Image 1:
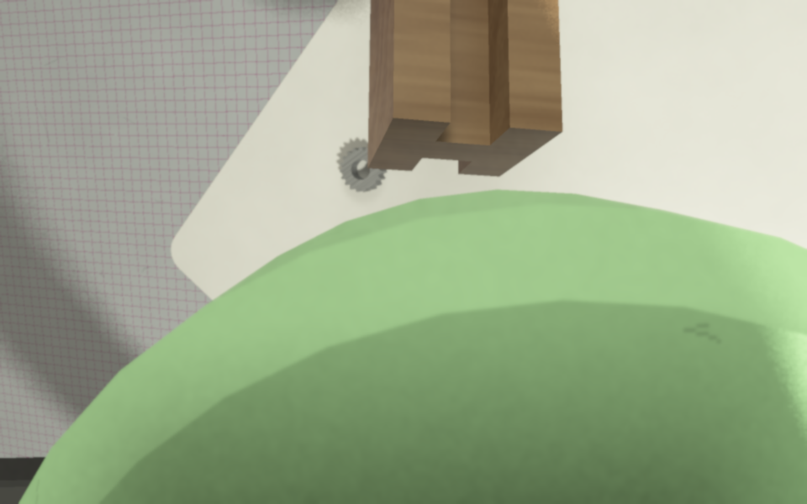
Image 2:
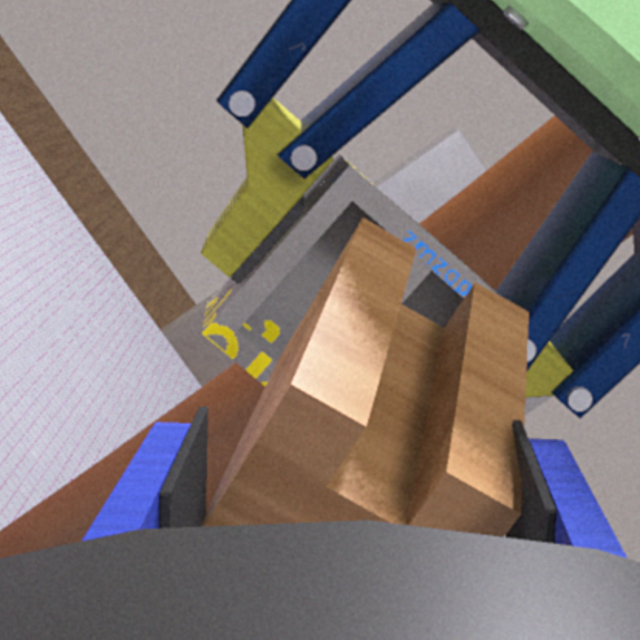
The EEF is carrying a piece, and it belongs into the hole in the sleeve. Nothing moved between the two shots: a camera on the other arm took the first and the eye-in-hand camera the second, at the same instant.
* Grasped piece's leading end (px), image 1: [454, 152]
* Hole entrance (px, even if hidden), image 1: [453, 295]
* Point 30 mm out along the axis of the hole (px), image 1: [450, 152]
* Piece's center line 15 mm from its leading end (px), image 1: [454, 77]
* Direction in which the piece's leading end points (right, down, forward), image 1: [-0.01, 0.99, -0.13]
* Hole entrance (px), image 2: [359, 320]
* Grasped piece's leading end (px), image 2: [399, 336]
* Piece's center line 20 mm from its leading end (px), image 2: [382, 402]
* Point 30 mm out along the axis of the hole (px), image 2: [377, 364]
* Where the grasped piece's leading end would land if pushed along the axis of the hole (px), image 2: [377, 296]
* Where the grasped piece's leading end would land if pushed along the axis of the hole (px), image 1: [457, 303]

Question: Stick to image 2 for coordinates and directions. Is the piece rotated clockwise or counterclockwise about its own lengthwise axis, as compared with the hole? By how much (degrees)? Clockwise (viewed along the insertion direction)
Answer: 12.8 deg counterclockwise

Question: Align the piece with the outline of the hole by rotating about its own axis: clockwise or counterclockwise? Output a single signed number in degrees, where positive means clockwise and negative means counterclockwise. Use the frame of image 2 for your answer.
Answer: 12.8

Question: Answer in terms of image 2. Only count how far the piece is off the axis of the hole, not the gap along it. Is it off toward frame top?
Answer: Yes

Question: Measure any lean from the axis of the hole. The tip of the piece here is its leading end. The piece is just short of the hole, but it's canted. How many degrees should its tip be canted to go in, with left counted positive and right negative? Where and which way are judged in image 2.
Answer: +14.7°

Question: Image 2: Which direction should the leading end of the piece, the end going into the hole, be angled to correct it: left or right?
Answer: left

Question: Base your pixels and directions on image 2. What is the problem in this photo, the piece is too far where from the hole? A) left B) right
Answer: B

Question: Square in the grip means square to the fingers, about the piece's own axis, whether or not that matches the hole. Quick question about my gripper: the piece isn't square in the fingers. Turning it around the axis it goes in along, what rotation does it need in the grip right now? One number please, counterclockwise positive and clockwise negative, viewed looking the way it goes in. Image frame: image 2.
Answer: 26.3°

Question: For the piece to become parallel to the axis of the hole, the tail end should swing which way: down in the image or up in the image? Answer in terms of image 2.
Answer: Up

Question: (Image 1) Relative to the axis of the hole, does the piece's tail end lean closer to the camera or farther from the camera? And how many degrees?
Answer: 20.1 deg farther

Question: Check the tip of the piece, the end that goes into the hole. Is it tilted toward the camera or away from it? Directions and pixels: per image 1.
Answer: Toward the camera
